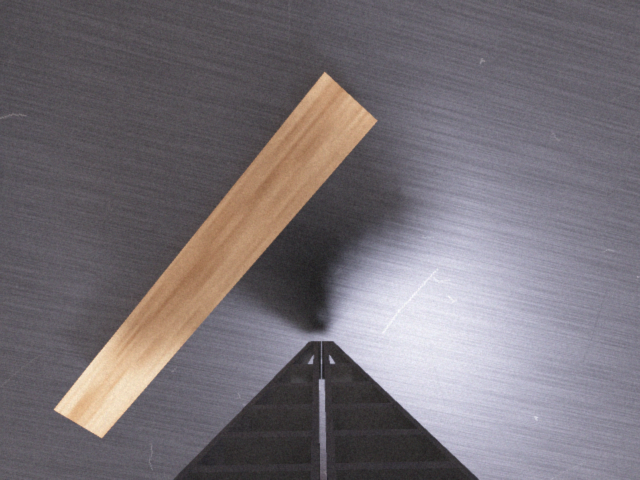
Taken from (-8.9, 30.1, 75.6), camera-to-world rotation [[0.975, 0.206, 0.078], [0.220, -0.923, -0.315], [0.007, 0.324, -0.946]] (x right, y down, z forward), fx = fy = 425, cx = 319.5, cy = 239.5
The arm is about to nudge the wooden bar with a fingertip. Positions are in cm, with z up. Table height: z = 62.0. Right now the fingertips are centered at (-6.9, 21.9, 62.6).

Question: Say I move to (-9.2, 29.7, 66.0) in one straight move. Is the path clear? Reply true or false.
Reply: true

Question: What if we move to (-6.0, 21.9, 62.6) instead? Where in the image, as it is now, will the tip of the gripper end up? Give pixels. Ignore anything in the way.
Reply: (344, 351)
